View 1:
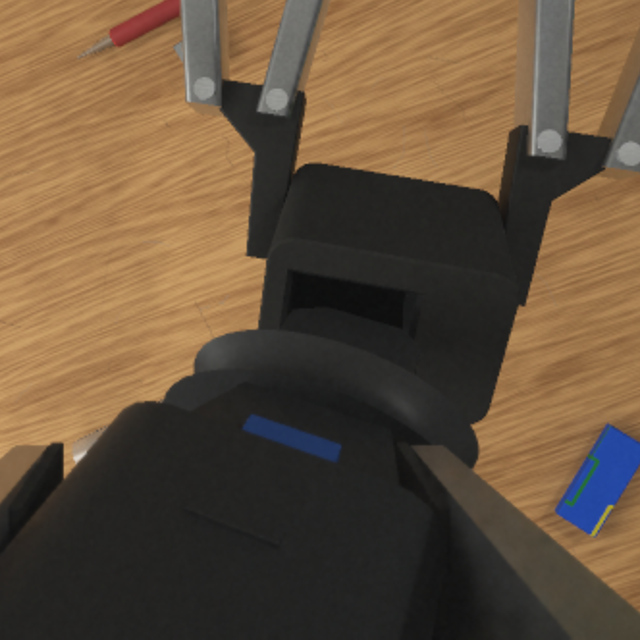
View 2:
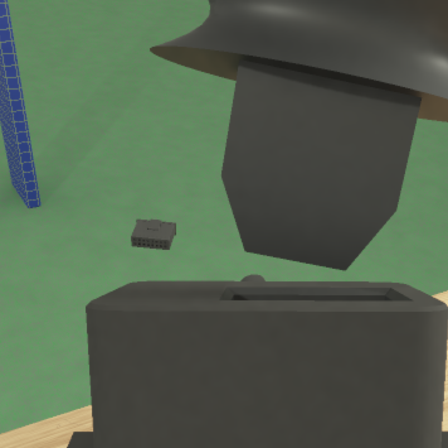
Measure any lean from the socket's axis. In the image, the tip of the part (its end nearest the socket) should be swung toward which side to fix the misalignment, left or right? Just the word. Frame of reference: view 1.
left
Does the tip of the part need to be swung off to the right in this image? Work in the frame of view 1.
No.
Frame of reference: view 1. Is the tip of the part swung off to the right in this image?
Yes.
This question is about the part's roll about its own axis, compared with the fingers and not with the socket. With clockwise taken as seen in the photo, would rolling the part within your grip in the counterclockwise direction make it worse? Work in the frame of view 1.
No
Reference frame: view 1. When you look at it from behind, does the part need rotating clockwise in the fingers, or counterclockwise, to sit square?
counterclockwise
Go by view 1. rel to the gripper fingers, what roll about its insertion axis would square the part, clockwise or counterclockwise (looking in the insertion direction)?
counterclockwise
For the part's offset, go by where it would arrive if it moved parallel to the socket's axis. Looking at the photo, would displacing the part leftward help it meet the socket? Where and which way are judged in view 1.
Yes
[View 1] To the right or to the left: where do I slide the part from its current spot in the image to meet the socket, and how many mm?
To the left, 2.4 mm
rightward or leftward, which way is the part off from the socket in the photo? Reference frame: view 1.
rightward
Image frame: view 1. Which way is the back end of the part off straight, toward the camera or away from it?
Toward the camera, by 3°.
